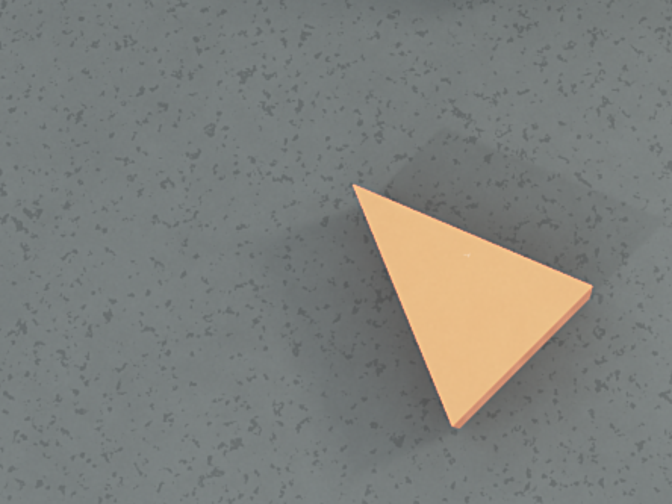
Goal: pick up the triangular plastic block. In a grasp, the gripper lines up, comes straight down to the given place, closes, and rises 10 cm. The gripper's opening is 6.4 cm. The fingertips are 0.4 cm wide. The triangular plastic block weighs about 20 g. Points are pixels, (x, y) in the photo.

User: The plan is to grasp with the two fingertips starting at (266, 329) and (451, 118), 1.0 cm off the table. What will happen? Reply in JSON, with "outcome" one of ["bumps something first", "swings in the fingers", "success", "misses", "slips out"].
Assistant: {"outcome": "success"}
